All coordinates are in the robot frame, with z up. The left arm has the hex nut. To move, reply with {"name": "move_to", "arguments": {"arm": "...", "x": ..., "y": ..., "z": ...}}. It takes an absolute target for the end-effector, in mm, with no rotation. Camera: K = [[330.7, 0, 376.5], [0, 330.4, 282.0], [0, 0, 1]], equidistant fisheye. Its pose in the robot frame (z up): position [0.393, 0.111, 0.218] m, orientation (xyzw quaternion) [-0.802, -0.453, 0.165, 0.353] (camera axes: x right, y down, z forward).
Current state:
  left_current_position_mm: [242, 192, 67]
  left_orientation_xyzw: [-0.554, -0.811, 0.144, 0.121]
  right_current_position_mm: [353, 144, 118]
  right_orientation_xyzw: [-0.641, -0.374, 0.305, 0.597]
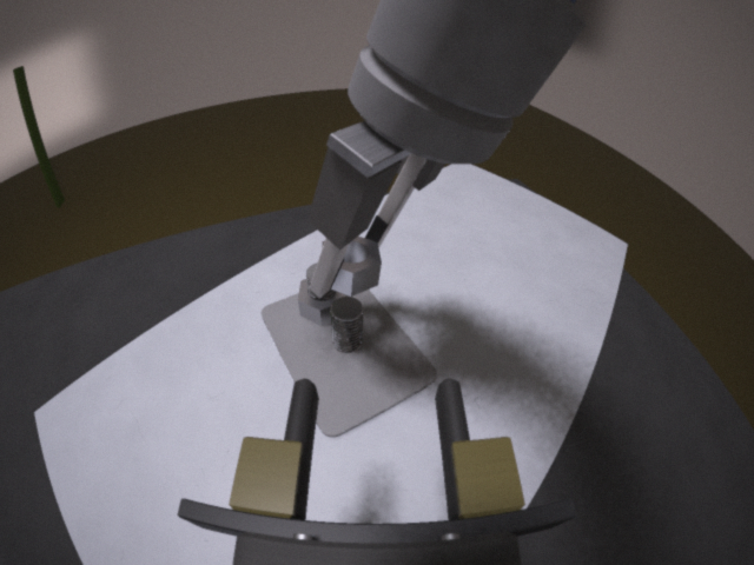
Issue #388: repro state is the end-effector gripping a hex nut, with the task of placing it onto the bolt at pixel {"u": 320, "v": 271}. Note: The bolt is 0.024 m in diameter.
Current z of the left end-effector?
67 mm
